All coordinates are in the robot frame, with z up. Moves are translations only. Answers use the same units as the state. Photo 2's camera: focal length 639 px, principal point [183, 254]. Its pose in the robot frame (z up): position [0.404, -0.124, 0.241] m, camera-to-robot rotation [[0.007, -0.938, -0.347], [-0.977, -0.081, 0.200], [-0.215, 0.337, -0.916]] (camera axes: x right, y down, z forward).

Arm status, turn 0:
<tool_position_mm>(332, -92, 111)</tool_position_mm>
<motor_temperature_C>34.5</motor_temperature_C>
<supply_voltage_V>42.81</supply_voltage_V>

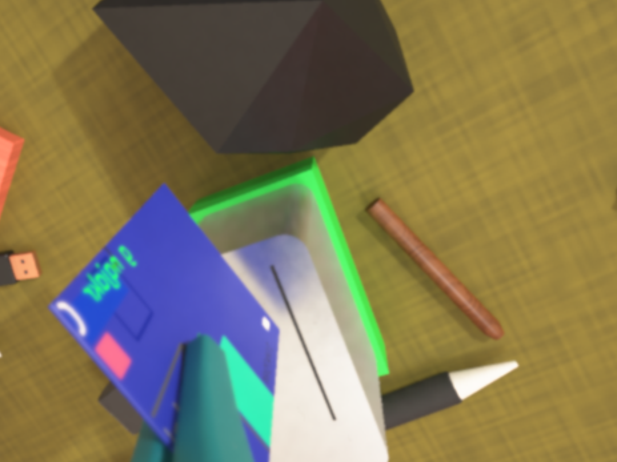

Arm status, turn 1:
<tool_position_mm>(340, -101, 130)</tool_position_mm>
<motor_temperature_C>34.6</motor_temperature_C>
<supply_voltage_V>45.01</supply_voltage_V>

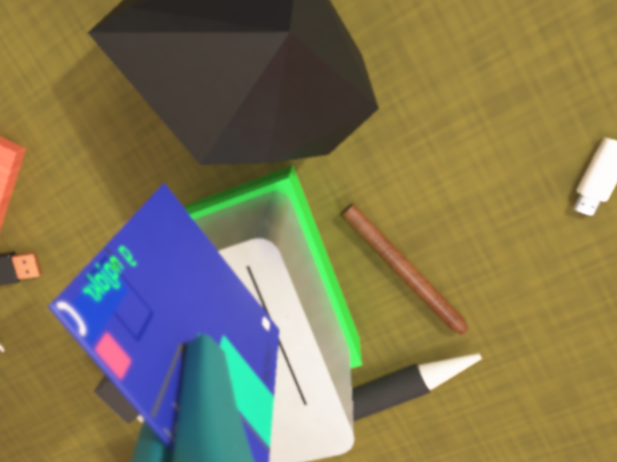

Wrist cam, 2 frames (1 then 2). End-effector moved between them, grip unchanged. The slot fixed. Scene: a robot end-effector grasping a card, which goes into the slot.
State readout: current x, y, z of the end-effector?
(340, -101, 130)
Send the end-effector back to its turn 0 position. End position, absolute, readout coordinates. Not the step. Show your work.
Now at (340, -101, 130)
Move by (-8, 9, -19)
x: 340 - 8 = 332
y: -101 + 9 = -92
z: 130 - 19 = 111
=> (332, -92, 111)
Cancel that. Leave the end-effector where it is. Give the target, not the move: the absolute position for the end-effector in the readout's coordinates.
(340, -101, 130)
